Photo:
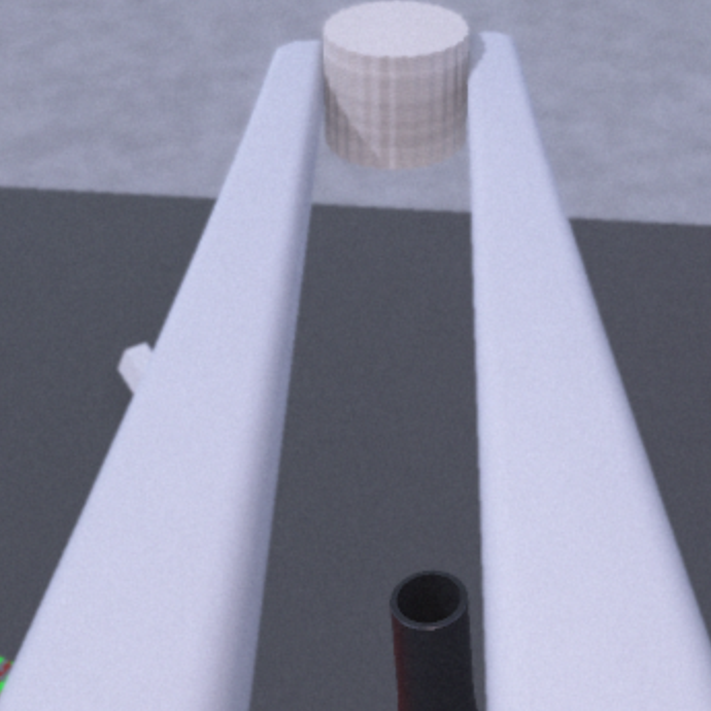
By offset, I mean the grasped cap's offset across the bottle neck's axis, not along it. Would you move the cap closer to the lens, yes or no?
No

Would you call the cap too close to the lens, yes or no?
Yes

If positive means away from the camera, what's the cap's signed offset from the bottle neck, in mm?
-4 mm

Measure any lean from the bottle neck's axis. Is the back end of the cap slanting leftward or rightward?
It slants rightward.

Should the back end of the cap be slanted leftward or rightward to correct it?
It should be slanted leftward.

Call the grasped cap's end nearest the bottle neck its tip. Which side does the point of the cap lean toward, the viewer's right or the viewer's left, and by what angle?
The viewer's left, 4°
